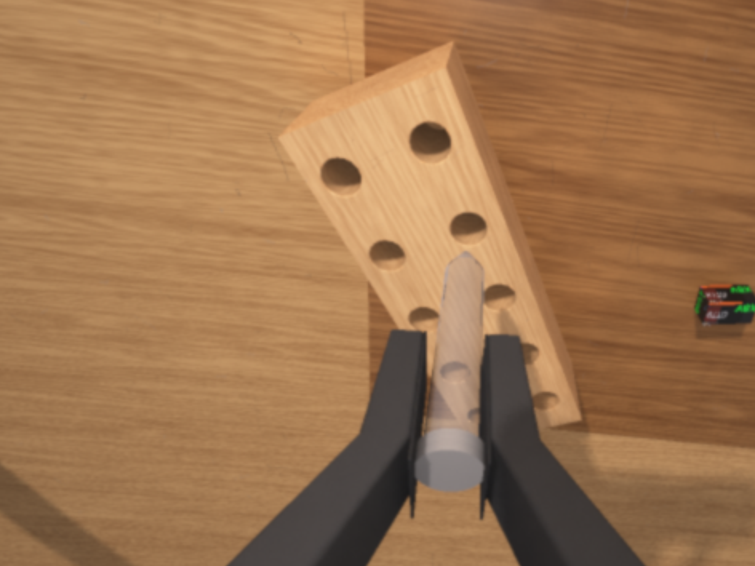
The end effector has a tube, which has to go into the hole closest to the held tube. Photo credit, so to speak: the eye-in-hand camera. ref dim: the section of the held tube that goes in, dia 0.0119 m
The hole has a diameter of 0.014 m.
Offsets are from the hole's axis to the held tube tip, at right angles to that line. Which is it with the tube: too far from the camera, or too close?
Too close to the camera, 6 mm.
